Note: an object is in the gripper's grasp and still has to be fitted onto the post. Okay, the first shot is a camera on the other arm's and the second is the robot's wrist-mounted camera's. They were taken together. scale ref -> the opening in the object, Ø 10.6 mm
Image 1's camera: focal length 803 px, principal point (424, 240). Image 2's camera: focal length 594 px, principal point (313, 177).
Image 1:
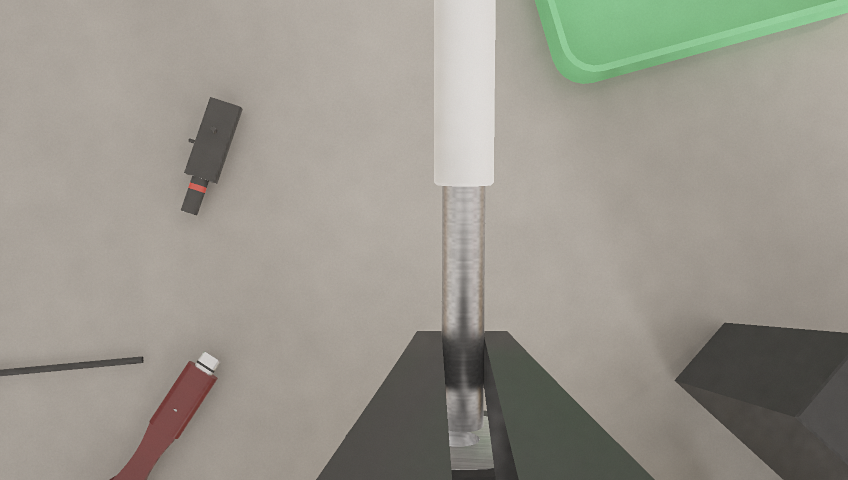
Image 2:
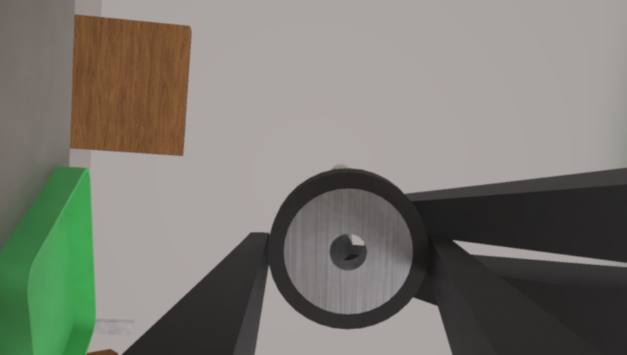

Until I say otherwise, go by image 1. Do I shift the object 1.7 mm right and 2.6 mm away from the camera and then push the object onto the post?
Not yet. Swing the object's back end 2.0° right and 2.3° away from the camera, pivoting on its leading end. Then make that move, and push it straight on.
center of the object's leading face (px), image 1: (454, 437)
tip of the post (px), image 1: (462, 424)
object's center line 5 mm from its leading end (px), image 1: (453, 461)
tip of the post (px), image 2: (337, 246)
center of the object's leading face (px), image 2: (346, 243)
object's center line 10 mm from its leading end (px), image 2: (348, 251)
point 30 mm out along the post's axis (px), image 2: (336, 279)
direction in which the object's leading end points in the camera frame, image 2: [0.01, -0.13, 0.99]
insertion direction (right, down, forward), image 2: [0.05, -0.17, 0.98]
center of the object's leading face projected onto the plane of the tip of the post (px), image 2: (346, 241)
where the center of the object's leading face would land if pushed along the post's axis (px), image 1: (454, 429)

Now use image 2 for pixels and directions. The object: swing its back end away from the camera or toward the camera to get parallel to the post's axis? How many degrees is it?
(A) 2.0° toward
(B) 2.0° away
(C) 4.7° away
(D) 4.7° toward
B
